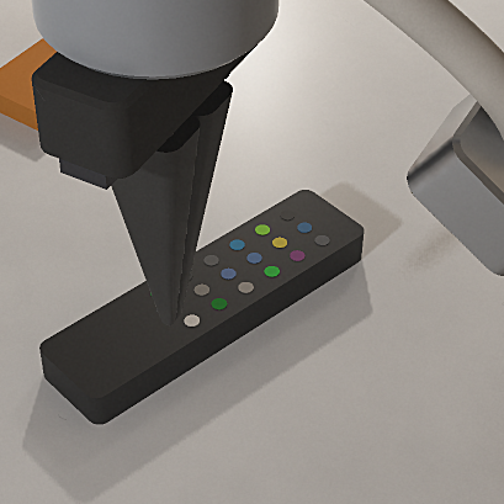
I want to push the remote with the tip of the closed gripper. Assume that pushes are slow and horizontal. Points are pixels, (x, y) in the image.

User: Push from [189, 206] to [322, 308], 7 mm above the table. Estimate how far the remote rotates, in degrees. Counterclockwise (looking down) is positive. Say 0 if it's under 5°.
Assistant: -38
